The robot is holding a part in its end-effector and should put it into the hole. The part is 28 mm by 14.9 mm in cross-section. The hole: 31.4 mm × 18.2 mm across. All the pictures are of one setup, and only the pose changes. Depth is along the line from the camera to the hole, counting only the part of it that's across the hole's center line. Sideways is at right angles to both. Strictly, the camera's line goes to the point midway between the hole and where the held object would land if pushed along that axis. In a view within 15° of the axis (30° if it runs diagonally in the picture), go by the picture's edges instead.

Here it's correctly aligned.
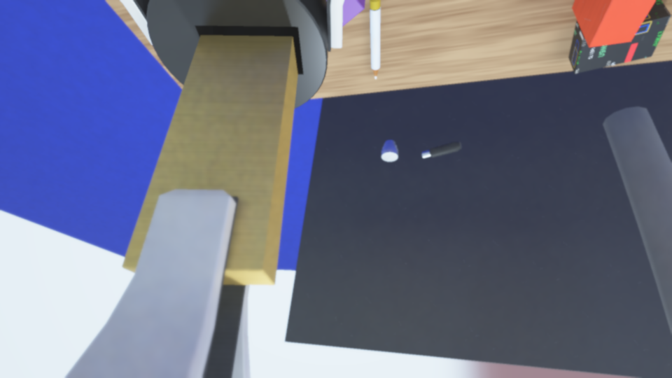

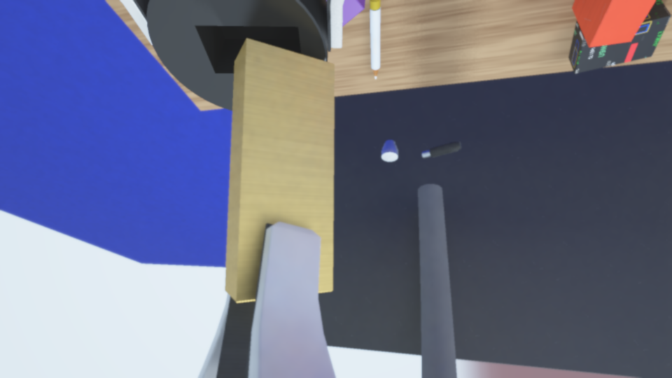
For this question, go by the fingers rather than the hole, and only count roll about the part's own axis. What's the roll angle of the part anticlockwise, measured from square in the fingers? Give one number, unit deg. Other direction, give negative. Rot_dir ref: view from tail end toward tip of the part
6

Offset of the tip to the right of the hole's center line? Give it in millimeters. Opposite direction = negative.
10.2

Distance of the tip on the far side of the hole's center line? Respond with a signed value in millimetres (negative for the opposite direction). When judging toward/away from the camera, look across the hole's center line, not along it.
-3.9

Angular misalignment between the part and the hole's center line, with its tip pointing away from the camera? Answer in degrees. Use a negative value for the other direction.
-21

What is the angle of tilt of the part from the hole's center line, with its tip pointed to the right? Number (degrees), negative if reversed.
-8

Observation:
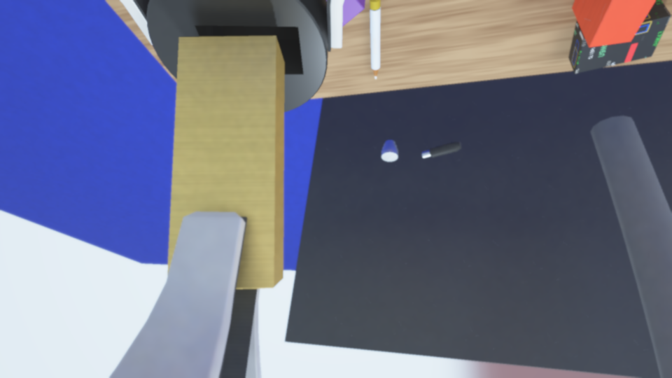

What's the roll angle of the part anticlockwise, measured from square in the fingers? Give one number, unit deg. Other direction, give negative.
0

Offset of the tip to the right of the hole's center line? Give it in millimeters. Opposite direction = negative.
-5.2

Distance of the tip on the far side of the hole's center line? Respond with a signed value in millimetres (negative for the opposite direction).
-1.6

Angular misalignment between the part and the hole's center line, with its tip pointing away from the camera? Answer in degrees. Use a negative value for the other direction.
-18

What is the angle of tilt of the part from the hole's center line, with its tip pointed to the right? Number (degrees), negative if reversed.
-10

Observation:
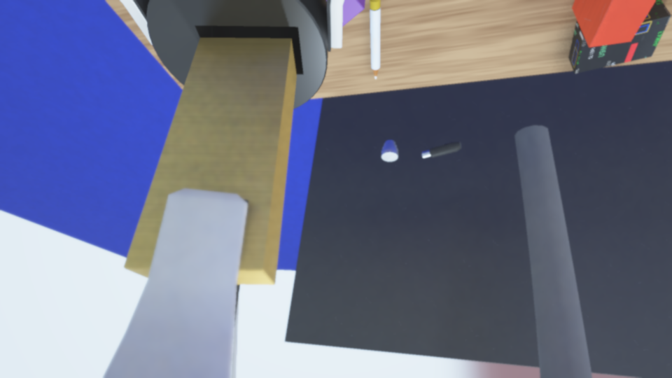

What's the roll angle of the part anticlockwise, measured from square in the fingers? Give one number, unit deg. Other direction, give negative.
15

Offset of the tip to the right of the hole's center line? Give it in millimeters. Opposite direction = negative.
-0.1

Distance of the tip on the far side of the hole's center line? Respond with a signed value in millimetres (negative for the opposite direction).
1.0

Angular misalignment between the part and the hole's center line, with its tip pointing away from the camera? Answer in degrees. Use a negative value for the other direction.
0

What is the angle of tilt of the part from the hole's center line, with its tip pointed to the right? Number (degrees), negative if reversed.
0

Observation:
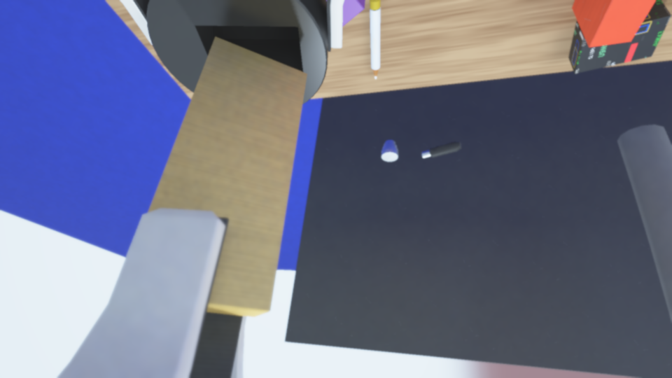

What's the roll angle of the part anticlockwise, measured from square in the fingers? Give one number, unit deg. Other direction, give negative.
-25

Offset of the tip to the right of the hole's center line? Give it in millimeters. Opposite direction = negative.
2.8

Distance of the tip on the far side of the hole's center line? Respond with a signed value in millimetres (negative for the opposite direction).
0.5

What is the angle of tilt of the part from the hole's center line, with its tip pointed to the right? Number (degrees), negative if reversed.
3

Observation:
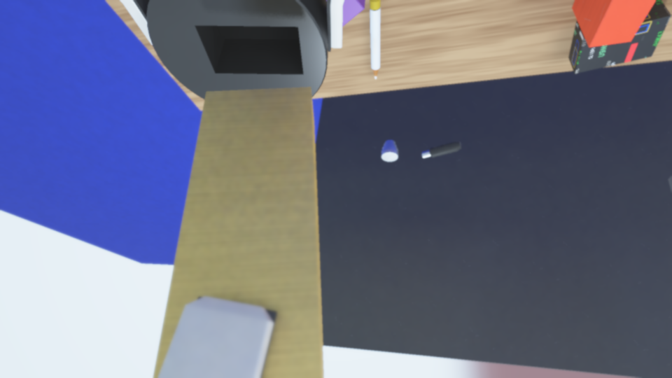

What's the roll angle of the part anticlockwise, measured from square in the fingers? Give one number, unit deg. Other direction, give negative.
0

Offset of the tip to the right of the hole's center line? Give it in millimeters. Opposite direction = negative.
6.3

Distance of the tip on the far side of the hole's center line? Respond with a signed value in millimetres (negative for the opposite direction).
-2.8

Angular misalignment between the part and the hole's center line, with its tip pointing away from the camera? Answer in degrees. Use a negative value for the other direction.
2

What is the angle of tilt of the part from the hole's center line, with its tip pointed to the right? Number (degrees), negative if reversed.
-4

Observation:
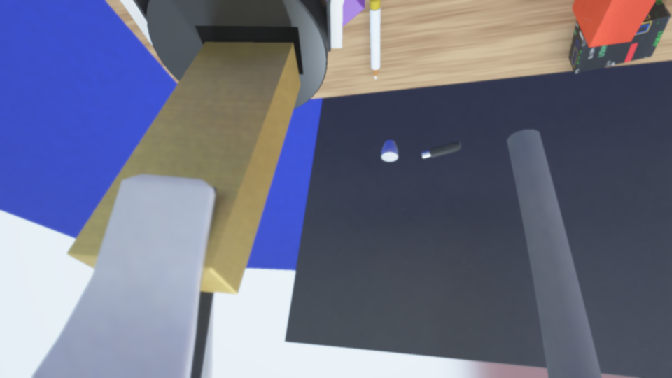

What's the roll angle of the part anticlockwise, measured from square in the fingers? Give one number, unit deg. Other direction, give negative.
19

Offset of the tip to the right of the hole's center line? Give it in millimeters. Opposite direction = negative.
1.3

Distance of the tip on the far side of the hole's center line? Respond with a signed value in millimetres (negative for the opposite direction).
0.7

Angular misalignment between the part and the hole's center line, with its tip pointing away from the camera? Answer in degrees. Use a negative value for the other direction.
4

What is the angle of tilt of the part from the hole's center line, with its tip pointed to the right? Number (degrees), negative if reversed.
8

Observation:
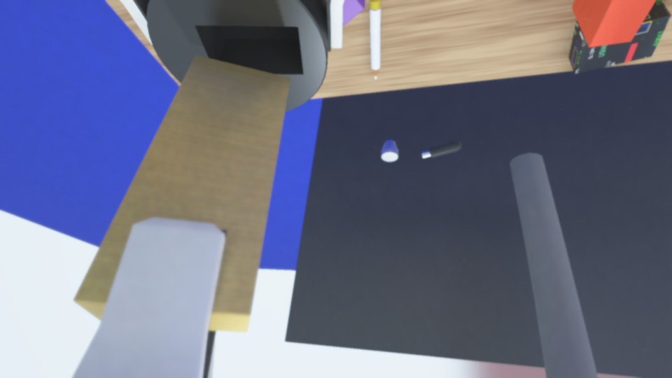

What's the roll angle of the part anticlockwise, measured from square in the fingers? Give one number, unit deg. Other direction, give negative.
0

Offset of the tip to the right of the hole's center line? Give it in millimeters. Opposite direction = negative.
-0.6

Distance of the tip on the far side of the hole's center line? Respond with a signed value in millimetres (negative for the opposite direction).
4.3

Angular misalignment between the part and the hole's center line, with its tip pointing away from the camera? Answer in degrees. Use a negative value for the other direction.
7

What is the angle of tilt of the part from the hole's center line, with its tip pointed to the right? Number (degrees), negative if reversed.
3
